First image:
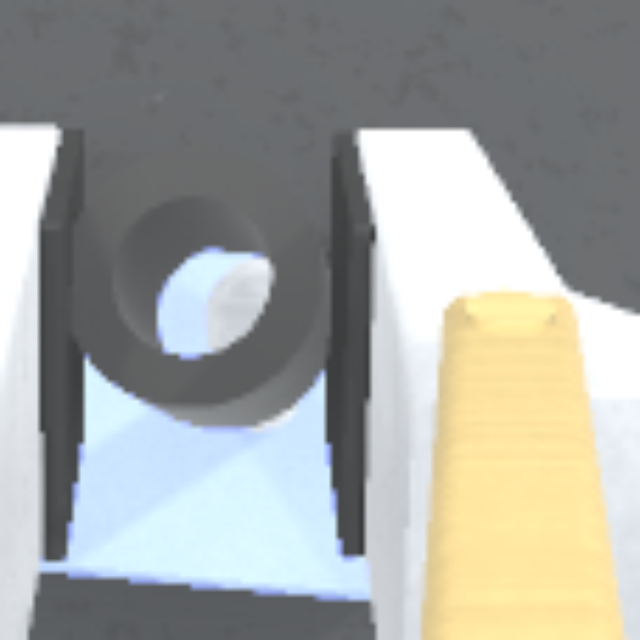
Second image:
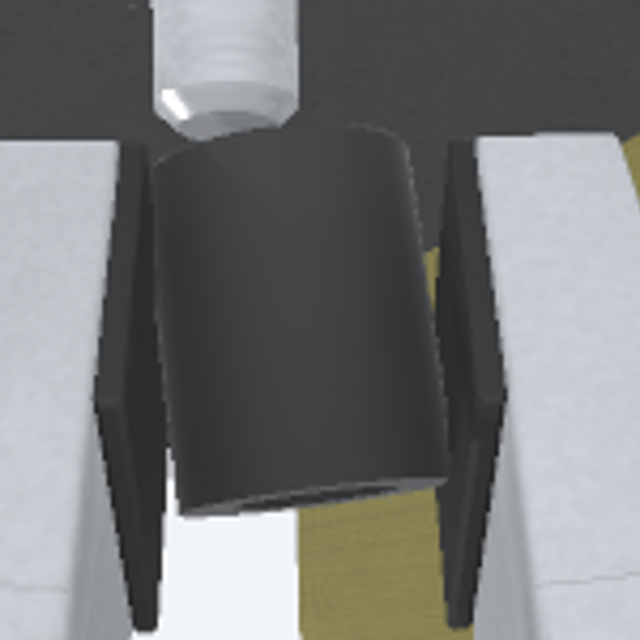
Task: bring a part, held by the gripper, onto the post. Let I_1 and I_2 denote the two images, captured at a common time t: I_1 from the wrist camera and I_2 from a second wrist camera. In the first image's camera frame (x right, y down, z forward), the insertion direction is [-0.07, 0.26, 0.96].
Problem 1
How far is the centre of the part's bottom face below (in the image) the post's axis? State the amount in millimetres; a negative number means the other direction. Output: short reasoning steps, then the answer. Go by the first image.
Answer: Leading end at (226, 315), post at (265, 314)
Gap along the axis ≈ 2.8 mm
Pushed straight on, it lands at (226, 320)
Its miss has a component of 5.8 px toward the bottom of the picture
Scale that way ≈ 13.38 px/mm
Offset = 5.8 / 13.38 = 0.4 mm
Answer: +0.4

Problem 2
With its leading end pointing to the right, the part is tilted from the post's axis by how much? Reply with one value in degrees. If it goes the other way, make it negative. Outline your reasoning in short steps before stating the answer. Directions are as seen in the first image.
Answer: Leading end at (226, 315)
20 mm back along its center line: (192, 276)
If it were straight, that would be at (223, 278)
The difference has a component of 30.1 px to the left
At about 15.76 px/mm, that's 30.1 / 15.76 = 1.9 mm
Its rear end leans asin(1.9 / 20) = 5° that way, so its leading end points to the right
Answer: +5

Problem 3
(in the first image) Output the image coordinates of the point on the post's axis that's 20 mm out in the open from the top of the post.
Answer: (268, 278)

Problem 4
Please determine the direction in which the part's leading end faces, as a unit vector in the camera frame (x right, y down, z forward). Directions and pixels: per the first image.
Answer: [0.03, 0.26, 0.96]

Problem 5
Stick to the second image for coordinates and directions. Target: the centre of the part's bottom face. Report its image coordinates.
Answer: (274, 166)

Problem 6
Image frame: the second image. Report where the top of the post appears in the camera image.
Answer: (227, 127)

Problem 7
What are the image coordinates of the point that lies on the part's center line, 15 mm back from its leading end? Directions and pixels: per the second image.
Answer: (305, 404)

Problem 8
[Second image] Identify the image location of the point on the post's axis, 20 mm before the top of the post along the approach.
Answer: (234, 445)

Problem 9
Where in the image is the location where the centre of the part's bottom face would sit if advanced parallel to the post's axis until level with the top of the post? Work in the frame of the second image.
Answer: (273, 123)

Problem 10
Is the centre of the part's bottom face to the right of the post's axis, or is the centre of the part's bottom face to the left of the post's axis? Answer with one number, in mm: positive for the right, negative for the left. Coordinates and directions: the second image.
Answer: +2.9

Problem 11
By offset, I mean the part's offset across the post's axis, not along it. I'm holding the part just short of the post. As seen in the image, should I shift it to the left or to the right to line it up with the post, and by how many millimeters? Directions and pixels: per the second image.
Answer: To the left, 2.9 mm
